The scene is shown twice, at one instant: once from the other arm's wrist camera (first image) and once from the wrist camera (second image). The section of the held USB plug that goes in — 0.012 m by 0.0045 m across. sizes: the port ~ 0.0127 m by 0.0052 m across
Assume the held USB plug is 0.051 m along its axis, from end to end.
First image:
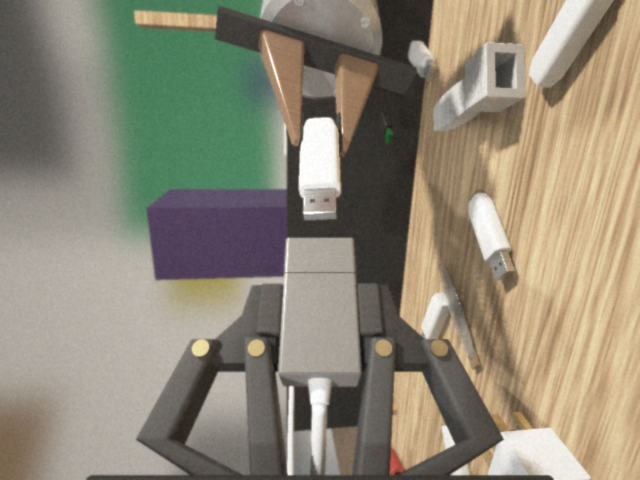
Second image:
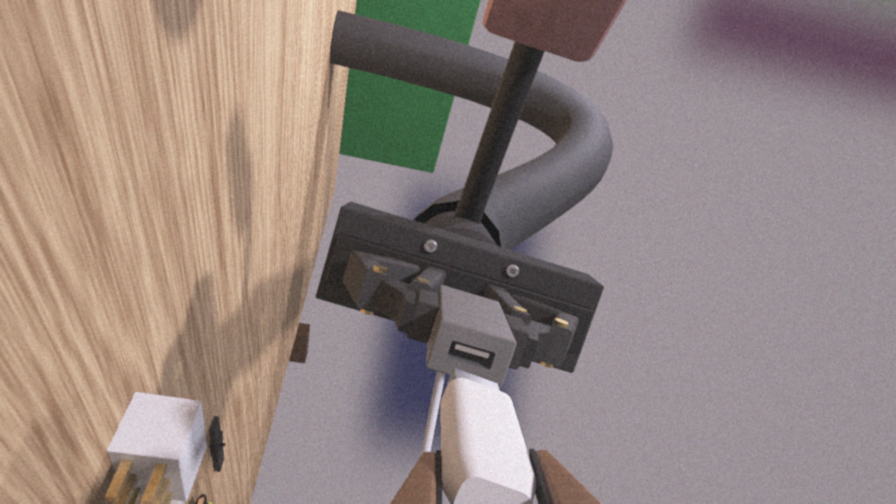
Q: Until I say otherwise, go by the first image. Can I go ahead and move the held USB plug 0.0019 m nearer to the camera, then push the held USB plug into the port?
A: No. Roll the held USB plug 4° anticlockwise, as seen from its tail end. Then make that move, and slide it straight in.
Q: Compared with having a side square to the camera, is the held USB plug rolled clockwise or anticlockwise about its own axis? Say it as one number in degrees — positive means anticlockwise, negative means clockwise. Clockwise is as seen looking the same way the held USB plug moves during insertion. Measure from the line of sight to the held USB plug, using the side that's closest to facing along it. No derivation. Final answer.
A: -4
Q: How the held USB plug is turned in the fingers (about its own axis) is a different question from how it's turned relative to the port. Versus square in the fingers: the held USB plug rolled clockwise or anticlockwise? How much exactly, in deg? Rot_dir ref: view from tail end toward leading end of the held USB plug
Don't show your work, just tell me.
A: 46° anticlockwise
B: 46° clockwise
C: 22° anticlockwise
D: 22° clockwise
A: D
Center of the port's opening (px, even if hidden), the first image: [319, 249]
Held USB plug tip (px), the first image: [320, 216]
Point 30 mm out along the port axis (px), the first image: [319, 183]
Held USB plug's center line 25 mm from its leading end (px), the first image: [320, 167]
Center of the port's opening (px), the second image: [471, 355]
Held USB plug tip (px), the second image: [472, 383]
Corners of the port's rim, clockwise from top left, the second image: [452, 340], [496, 352], [490, 370], [446, 357]
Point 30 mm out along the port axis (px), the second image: [479, 401]
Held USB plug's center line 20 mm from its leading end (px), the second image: [478, 420]
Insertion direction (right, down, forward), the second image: [-0.02, -0.16, 0.99]
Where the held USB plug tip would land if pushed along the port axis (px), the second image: [469, 361]
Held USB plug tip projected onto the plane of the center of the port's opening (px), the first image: [320, 252]
